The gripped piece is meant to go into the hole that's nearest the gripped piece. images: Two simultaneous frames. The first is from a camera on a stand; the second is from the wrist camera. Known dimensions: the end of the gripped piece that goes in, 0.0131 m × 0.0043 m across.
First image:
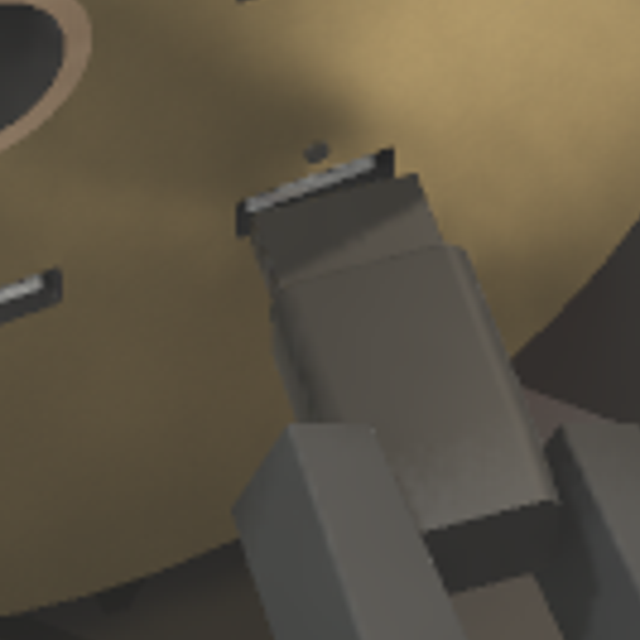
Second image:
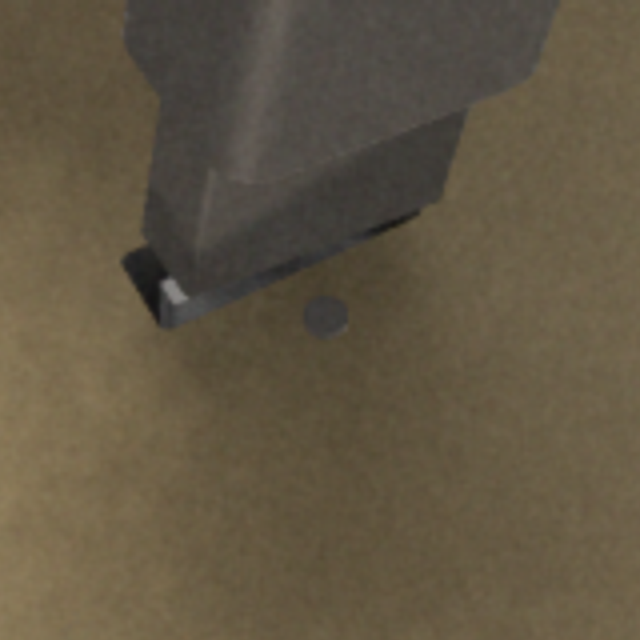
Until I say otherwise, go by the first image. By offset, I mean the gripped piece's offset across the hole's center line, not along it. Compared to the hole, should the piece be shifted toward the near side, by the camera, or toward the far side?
Toward the far side, 2 mm.

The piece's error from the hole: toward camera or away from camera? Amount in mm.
Toward camera, 2 mm.

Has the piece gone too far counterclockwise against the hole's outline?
Yes

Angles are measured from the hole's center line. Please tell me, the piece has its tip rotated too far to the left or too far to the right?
Too far to the right.

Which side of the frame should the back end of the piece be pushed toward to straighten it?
Right

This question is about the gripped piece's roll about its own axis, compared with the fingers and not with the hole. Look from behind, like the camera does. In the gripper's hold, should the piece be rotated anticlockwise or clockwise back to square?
It should be rotated clockwise by 28 degrees.
